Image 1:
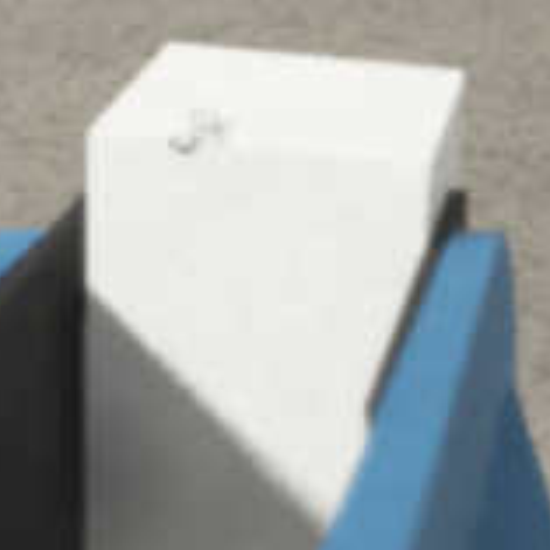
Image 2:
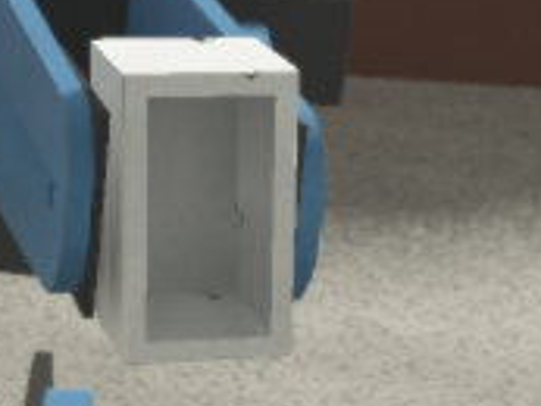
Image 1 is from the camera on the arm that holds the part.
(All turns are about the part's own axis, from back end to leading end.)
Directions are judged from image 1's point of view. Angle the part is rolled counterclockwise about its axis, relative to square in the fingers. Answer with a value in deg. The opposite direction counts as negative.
-5
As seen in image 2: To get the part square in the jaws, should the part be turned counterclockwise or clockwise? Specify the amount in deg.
clockwise, 5 degrees
